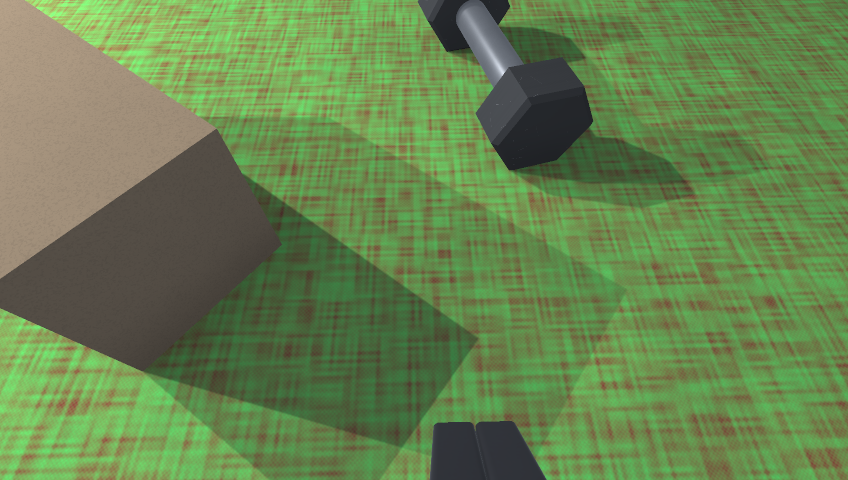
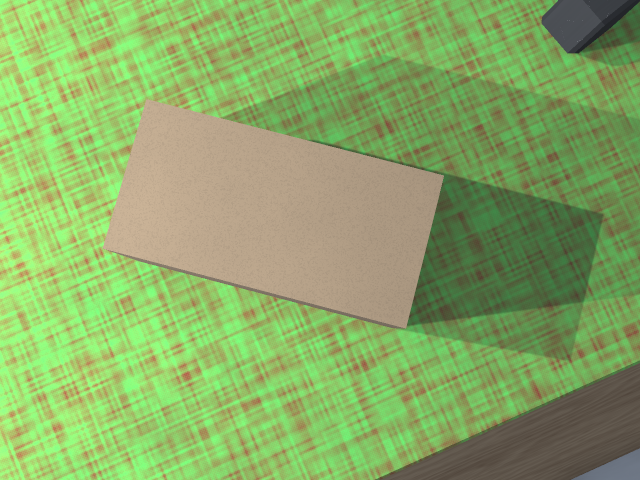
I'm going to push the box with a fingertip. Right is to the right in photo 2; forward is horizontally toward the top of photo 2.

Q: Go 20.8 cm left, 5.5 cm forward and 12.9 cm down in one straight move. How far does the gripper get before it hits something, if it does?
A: About 16.0 cm
